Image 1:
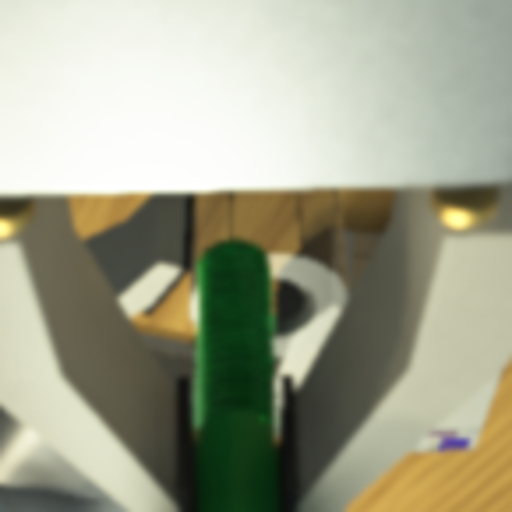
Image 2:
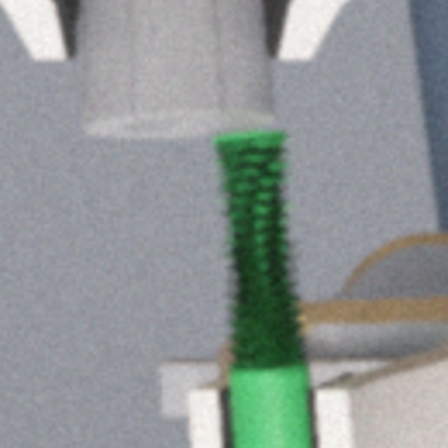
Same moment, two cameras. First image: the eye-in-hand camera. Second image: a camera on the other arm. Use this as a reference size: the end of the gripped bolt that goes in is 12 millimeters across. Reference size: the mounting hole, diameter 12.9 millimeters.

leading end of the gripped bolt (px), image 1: (234, 263)
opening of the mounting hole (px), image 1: (269, 309)
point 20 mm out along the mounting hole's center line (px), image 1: (273, 405)
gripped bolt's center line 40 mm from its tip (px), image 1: (237, 474)
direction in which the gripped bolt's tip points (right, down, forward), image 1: [-0.01, -0.86, 0.51]
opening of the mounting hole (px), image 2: (179, 125)
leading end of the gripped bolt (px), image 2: (249, 135)
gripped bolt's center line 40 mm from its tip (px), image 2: (273, 417)
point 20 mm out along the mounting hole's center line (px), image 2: (187, 270)
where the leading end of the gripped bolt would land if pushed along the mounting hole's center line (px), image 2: (249, 129)
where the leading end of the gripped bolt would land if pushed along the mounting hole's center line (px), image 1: (234, 259)
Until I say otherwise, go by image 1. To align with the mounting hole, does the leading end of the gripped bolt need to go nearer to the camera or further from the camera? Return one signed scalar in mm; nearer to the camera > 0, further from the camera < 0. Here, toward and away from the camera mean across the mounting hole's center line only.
-13
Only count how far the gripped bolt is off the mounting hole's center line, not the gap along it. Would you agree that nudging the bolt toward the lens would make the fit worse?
Yes
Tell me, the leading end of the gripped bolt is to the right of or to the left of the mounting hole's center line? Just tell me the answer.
left
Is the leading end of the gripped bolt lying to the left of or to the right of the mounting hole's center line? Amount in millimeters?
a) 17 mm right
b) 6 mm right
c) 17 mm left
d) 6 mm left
d
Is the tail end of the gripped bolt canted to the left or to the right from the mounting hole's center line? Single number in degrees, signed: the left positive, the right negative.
0
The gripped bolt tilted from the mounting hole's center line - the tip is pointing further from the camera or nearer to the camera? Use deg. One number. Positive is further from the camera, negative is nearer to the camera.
2
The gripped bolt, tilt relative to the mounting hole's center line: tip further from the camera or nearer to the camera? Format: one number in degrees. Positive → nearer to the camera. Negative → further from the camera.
-2
